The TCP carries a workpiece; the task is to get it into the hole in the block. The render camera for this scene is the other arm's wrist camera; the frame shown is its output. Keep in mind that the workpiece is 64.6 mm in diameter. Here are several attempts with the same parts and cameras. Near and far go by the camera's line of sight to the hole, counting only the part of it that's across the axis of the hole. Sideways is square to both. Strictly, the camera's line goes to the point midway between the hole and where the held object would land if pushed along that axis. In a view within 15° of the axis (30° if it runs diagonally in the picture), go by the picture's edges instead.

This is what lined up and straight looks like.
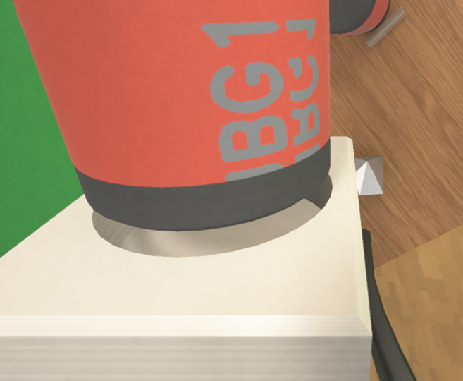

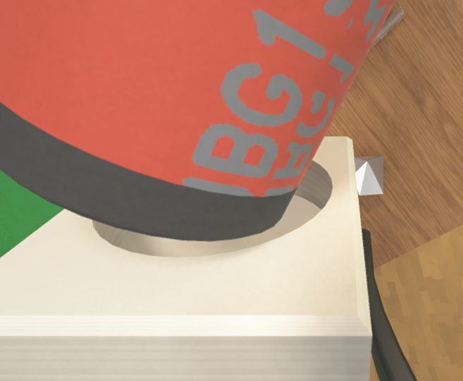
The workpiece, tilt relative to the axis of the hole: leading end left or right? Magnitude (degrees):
Left, 29 degrees
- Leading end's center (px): (156, 161)
